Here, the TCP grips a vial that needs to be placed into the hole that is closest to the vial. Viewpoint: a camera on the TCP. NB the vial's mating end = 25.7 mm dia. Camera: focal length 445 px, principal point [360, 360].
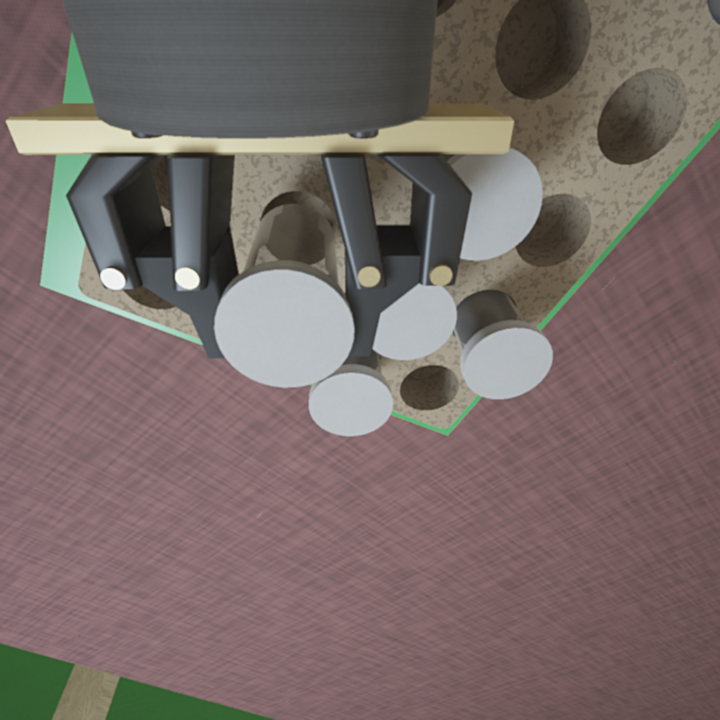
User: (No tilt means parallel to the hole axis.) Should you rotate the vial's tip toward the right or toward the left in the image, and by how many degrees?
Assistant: Toward the right, 2°
